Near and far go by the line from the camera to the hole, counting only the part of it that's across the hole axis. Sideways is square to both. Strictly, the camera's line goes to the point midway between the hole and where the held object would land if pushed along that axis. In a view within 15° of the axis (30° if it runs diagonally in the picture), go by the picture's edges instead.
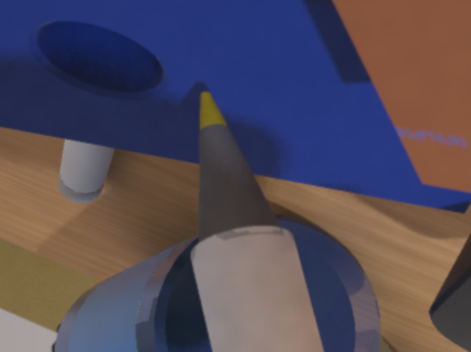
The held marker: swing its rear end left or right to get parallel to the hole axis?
Left
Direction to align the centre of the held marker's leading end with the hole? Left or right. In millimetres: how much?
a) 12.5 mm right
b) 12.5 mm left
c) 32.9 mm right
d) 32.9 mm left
b
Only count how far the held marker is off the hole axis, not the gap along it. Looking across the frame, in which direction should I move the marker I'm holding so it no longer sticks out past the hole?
To the left.
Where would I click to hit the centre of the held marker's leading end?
(205, 94)
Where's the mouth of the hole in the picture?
(100, 63)
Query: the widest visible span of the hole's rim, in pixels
133 px
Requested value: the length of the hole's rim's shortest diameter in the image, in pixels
59 px
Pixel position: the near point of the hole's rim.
(105, 31)
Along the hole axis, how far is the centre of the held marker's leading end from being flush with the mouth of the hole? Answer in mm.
2.8 mm
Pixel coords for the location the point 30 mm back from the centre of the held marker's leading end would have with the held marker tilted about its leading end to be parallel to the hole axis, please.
(159, 308)
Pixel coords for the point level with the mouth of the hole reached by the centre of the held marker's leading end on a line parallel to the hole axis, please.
(209, 77)
